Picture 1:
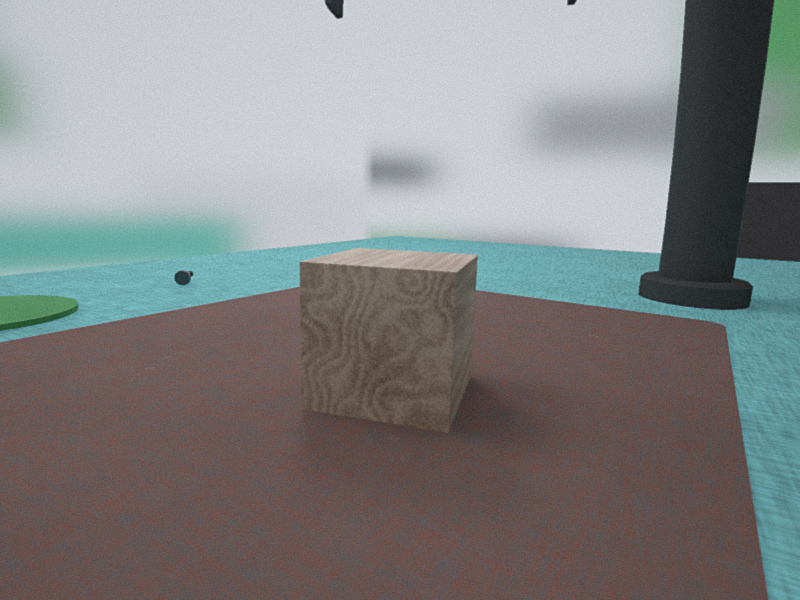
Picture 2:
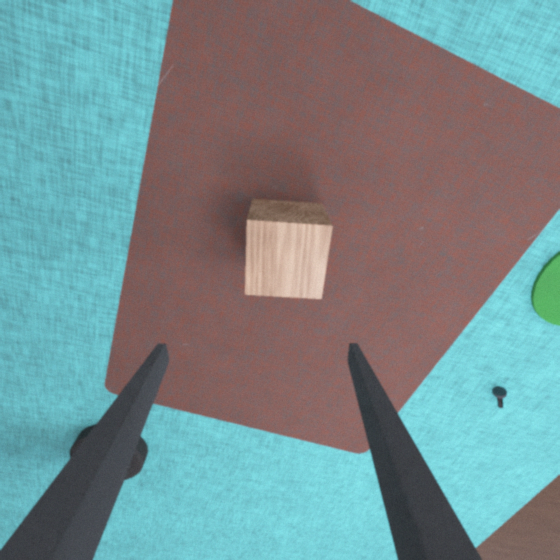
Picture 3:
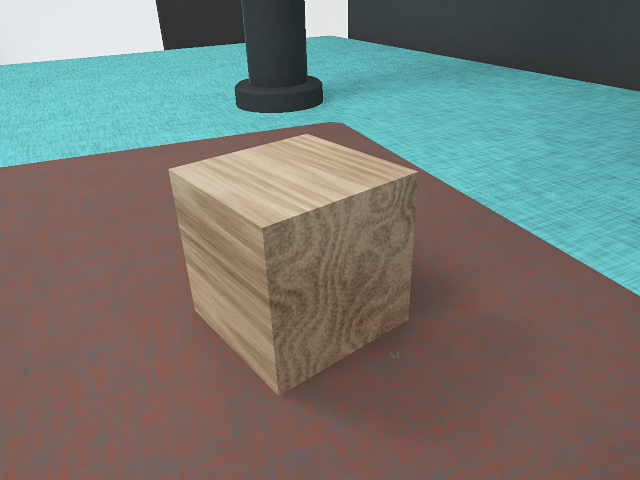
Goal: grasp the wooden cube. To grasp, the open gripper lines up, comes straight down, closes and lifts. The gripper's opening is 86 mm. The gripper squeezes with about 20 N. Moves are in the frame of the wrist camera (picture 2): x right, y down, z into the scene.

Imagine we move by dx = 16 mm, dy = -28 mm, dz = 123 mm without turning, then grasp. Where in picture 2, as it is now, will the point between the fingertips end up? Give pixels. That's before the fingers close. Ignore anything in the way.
(286, 287)

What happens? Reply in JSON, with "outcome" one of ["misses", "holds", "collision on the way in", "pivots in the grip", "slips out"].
{"outcome": "slips out"}
